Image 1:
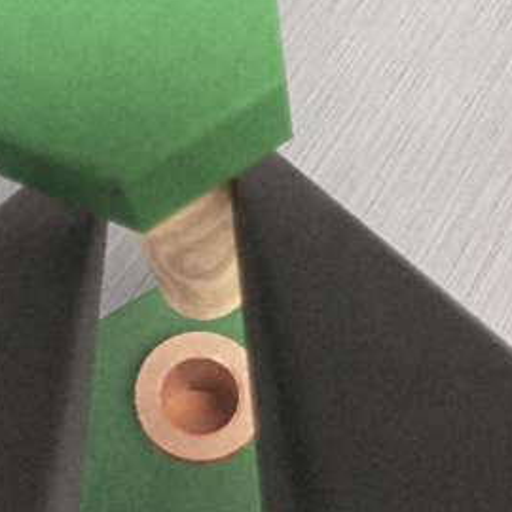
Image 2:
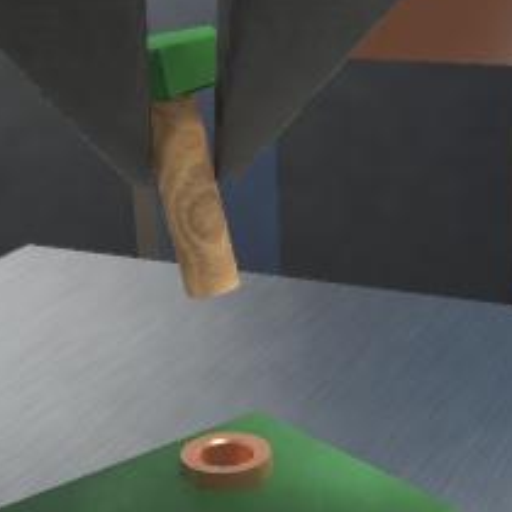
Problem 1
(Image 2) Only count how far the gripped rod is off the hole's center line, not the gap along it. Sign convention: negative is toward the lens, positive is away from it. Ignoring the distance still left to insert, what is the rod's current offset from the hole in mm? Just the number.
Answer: 5

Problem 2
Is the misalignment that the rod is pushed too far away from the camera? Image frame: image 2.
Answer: Yes

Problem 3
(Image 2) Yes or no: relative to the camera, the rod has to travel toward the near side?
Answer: Yes

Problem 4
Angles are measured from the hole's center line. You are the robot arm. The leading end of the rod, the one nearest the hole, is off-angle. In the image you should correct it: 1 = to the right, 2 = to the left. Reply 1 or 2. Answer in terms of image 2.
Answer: 2

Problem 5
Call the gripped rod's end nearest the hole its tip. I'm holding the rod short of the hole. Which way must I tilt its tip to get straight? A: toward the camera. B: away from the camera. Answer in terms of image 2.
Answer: B

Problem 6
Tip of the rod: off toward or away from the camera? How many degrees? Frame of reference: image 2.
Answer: Toward, 2.6°

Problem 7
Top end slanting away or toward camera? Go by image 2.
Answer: away
